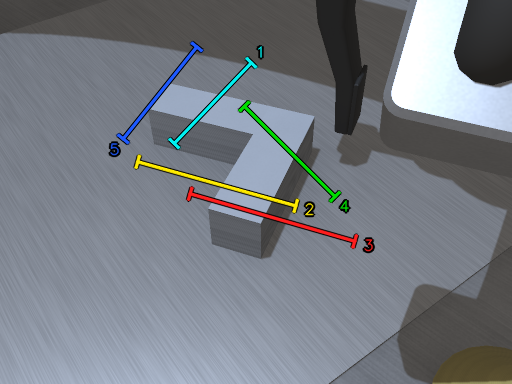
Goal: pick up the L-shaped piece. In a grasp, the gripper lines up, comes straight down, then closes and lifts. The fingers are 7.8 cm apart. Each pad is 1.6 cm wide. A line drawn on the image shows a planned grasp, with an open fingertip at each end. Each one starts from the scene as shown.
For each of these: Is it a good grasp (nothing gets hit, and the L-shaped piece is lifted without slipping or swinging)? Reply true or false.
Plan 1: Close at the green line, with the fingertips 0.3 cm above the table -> false
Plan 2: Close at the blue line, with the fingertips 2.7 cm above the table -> false
